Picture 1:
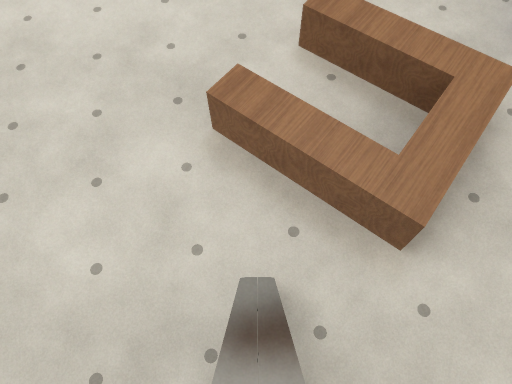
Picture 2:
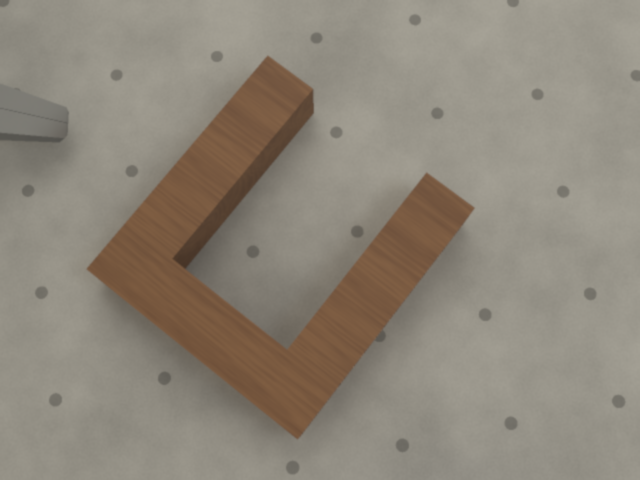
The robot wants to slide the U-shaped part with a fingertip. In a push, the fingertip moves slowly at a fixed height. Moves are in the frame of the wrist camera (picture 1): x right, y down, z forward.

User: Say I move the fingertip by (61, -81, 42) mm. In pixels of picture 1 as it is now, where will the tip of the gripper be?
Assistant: (364, 120)

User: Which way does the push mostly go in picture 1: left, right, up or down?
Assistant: up

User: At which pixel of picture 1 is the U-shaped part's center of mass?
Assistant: (374, 109)

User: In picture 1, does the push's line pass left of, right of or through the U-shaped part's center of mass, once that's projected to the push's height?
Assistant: Through it

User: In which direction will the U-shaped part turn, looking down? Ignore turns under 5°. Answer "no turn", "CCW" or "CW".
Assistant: no turn
